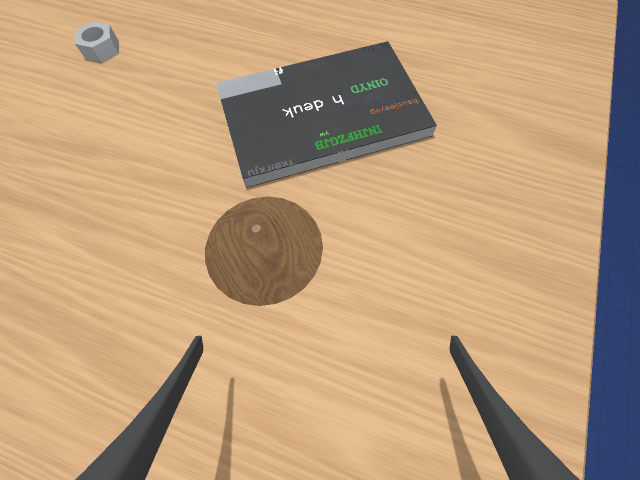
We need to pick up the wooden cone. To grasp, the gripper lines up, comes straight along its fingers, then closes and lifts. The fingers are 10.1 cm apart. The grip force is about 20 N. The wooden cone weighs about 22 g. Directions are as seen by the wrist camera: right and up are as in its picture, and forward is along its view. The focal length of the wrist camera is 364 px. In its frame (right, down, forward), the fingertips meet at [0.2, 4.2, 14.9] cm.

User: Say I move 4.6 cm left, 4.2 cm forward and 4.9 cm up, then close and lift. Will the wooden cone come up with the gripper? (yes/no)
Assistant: no
